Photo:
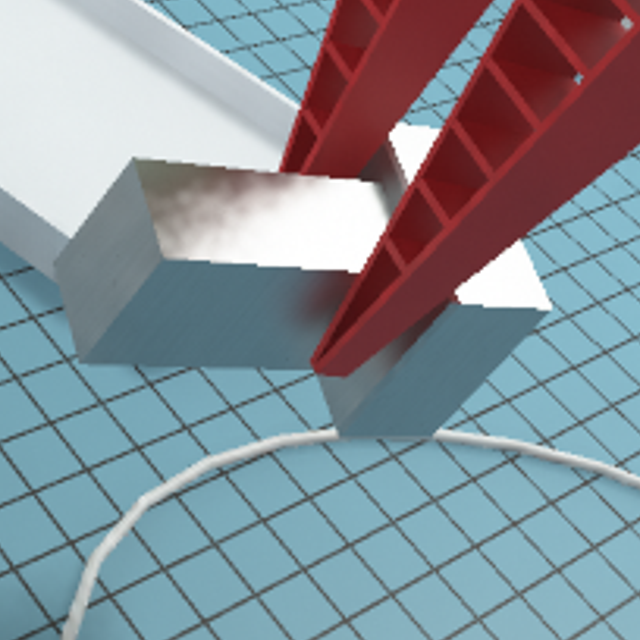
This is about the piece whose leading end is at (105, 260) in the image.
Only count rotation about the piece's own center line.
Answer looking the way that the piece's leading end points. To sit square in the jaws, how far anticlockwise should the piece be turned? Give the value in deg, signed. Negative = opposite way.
-11
